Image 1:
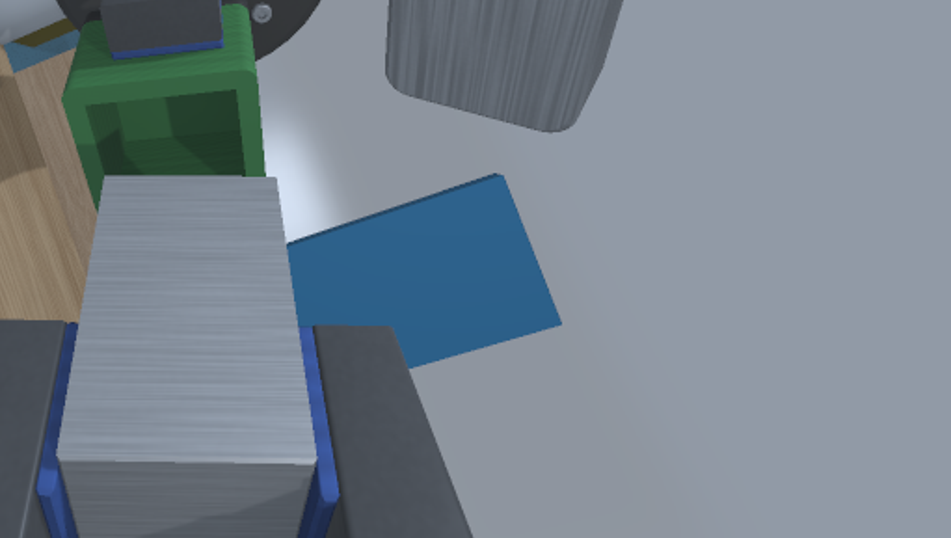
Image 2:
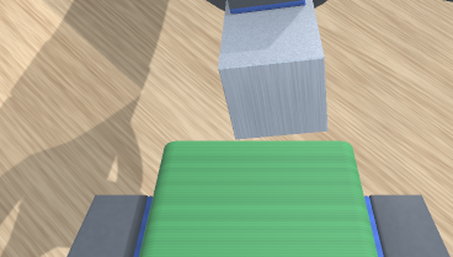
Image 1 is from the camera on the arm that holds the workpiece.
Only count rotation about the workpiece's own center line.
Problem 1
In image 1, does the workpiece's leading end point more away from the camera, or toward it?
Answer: Away

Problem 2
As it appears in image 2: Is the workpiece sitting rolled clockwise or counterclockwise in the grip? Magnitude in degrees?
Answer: Clockwise, 1°

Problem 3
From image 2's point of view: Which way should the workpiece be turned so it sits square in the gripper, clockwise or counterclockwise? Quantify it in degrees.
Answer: Counterclockwise, 1°
